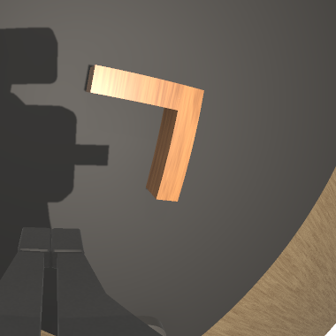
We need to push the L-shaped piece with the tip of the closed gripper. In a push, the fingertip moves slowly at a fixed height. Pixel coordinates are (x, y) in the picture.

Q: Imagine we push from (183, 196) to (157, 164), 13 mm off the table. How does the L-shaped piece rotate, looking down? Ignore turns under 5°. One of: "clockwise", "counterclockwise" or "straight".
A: clockwise
